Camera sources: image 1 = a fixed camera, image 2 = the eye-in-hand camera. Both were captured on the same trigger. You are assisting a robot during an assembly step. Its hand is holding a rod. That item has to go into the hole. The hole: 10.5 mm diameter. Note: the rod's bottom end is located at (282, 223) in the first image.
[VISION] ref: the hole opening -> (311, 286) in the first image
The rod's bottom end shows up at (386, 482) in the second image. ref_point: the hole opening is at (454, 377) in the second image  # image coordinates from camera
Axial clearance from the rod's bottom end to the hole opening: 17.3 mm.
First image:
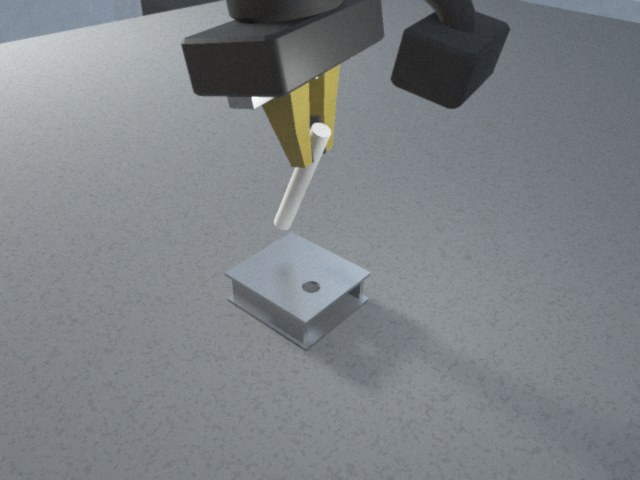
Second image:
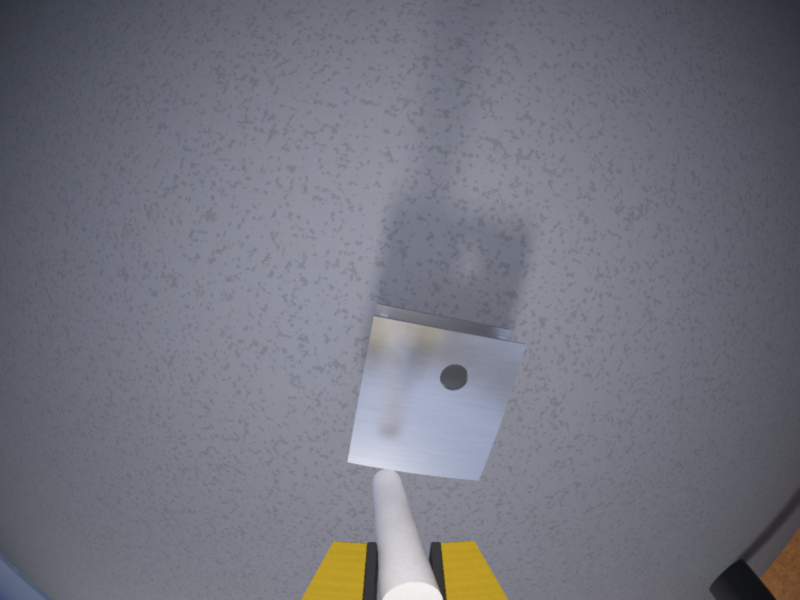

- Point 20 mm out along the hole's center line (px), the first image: (311, 258)
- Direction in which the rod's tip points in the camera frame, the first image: [-0.31, 0.60, 0.74]
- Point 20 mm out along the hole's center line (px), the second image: (463, 402)
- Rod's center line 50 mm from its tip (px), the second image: (398, 541)
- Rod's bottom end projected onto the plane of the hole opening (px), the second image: (388, 455)
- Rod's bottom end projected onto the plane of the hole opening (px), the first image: (283, 247)
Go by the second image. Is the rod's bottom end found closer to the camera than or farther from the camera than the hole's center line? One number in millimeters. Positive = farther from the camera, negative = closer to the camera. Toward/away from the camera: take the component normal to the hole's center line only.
31.7
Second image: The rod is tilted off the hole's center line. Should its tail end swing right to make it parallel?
No
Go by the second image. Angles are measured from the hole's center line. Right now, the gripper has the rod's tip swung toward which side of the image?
Left
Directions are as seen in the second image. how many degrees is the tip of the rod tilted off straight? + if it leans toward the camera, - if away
-22.7°
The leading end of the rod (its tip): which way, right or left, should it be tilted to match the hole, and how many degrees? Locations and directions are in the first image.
Right, 16.7°
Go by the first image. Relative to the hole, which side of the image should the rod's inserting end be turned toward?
Right
